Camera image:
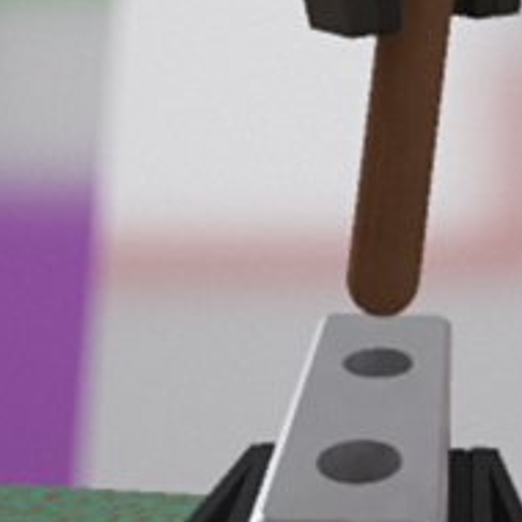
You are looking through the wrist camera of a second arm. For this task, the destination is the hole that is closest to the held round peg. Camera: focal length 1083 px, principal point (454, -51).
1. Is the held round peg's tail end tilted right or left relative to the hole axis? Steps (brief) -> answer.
Tip at (378, 314)
20 mm back along its center line: (406, 89)
If it were straight, that would be at (381, 89)
The difference has a component of 25.4 px right
At about 11.37 px/mm, that's 25.4 / 11.37 = 2.2 mm
Its tail end leans asin(2.2 / 20) = 6° that way, so its tip points left
So: right
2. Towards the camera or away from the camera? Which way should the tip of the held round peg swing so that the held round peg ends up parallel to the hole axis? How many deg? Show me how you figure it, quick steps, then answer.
Tip at (378, 314)
20 mm back along its center line: (406, 89)
If it were straight, that would be at (381, 89)
The difference has a component of 2.4 px away from the camera
At about 1.99 px/mm, that's 2.4 / 1.99 = 1.2 mm
Its tail end leans asin(1.2 / 20) = 3° that way, so its tip points towards the camera
So: away, 3°
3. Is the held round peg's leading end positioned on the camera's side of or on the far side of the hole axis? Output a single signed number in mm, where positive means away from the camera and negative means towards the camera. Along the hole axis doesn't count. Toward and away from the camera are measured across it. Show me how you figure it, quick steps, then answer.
Tip at (378, 314), hole at (359, 461)
Gap along the axis ≈ 10.9 mm
Pushed straight in, it lands at (377, 436)
Its miss has a component of 24.8 px away from the camera
Scale that way ≈ 5.82 px/mm
Offset = 24.8 / 5.82 = 4.3 mm
So: 4.3
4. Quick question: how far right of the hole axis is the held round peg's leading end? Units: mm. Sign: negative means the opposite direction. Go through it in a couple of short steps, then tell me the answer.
Tip at (378, 314), hole at (359, 461)
Gap along the axis ≈ 10.9 mm
Pushed straight in, it lands at (377, 436)
Its miss has a component of 17.7 px right
Scale that way ≈ 11.57 px/mm
Offset = 17.7 / 11.57 = 1.5 mm
So: 1.5
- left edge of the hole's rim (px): (316, 462)
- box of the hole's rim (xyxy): [316, 439, 402, 484]
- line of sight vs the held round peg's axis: 72°
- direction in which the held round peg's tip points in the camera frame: [-0.12, 0.99, -0.02]
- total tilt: 7°
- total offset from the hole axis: 4.5 mm
